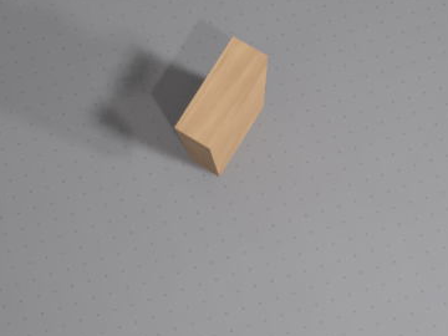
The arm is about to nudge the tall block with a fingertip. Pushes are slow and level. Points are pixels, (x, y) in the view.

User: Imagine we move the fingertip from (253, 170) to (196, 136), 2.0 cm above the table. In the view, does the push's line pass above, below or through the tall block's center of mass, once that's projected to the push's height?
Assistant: Below it

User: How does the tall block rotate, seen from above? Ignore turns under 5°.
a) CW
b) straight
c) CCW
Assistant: a
